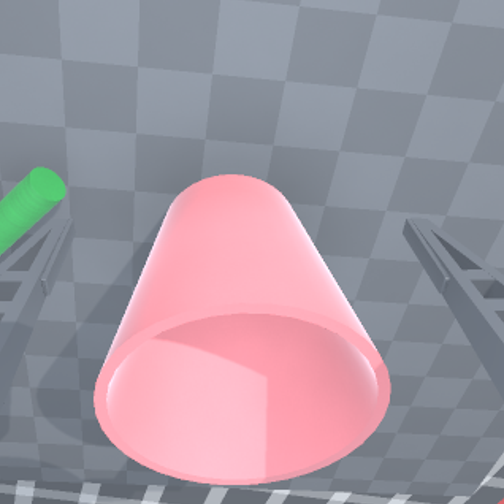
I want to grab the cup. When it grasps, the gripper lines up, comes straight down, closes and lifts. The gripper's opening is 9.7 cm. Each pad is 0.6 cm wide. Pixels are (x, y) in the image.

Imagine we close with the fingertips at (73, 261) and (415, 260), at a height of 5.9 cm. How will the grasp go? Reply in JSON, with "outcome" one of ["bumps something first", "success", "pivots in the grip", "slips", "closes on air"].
{"outcome": "slips"}
